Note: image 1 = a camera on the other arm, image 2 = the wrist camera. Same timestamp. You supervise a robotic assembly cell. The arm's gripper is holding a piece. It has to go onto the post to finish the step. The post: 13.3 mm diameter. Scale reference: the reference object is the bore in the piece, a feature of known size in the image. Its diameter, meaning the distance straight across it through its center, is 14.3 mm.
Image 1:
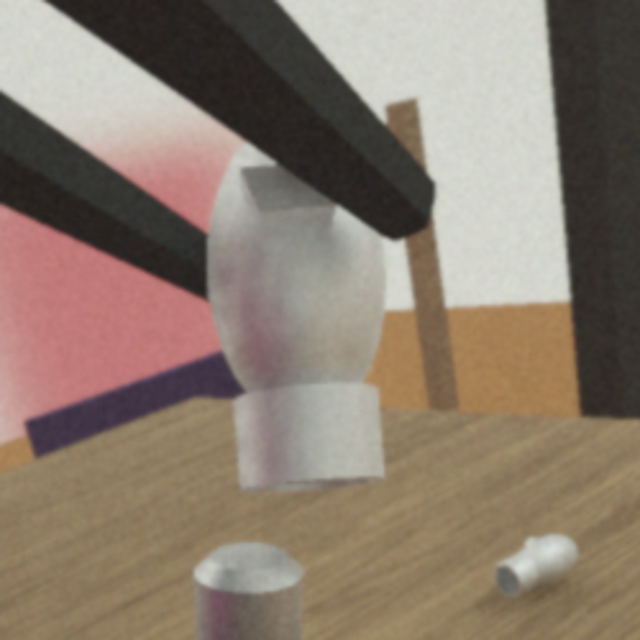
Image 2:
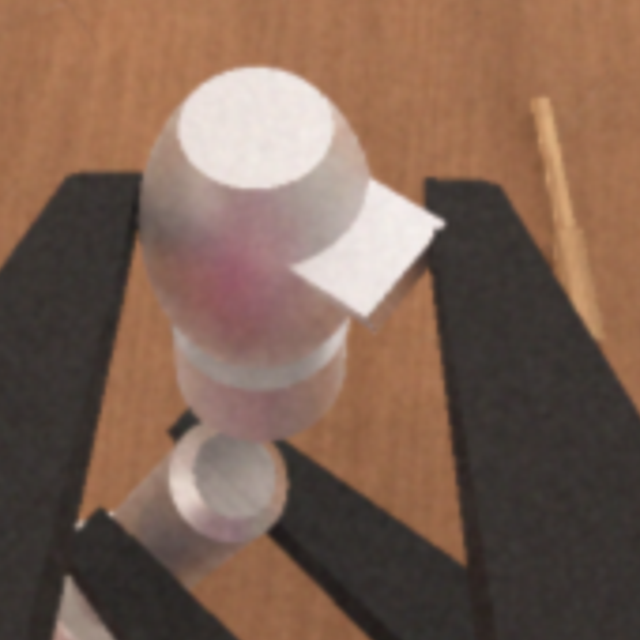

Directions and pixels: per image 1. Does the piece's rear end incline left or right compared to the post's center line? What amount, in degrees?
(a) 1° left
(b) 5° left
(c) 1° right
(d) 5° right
b
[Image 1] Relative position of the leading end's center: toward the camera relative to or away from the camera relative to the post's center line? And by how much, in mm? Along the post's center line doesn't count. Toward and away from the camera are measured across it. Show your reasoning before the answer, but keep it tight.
Image 1: leading end at (312, 486), post at (248, 555)
Image 2: leading end at (260, 365), post at (234, 474)
Let g be the gap along the axis, d the offset away from image 1's camera, and s the offset to the right in image 1
s ≈ 7.7 mm
In image 1 it looks 8.6 mm out along the axis: 0.93 g + 0.36 d - 0.01 s = 8.6
In image 2 it looks -6.5 mm across the axis (down is positive): -1.0 d - 0.1 s = -6.5
Solving: g = 7.1 mm, d = 5.7 mm
Answer: away, 5.7 mm
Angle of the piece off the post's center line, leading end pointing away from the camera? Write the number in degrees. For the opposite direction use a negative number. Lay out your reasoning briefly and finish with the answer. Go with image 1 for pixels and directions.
If it were straight, the piece would be seen about 73° from end-on
It's seen about 93° from end-on
Its rear end leans 93 - 73 = 20° away from the camera, so its leading end points toward the camera
Answer: -20
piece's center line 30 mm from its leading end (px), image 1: (293, 241)
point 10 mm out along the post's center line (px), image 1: (248, 476)
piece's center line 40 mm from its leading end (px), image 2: (255, 130)
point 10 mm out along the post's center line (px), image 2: (264, 446)
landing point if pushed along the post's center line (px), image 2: (240, 386)
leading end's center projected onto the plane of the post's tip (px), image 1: (311, 539)
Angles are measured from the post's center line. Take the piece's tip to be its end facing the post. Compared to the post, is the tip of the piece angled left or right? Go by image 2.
Right.
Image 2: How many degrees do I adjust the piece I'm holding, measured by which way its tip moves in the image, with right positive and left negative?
-19°
